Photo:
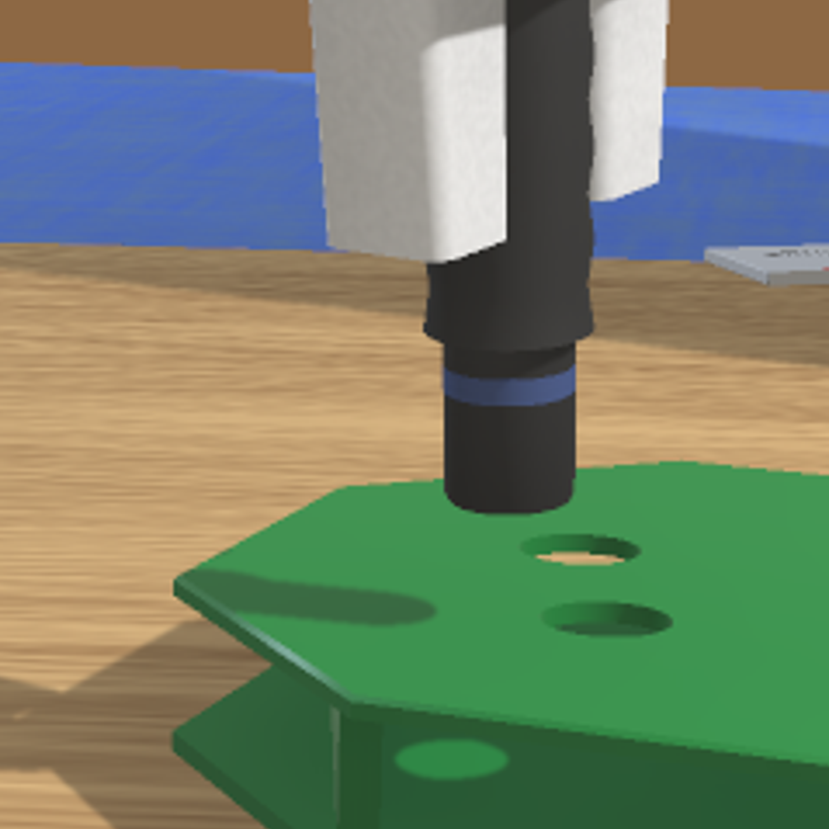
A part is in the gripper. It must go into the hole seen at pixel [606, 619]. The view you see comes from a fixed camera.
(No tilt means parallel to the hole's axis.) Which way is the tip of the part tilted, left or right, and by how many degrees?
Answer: Right, 2.1 degrees

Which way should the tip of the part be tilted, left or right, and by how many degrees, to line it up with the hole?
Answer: Left, 2.1 degrees

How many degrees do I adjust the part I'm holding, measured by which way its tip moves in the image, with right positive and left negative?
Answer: -2.1°

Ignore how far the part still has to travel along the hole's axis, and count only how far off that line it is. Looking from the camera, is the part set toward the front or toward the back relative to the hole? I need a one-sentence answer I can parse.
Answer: It is set toward the front.

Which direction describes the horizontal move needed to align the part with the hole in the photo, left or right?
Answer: Right

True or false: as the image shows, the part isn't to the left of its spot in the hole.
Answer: False

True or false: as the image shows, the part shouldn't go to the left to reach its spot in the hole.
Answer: True

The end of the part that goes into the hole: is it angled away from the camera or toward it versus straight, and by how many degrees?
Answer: Away from the camera, 5.1°

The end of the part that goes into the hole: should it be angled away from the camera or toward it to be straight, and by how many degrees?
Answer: Toward the camera, 5.1°

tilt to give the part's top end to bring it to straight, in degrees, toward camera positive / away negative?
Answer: -5.1°
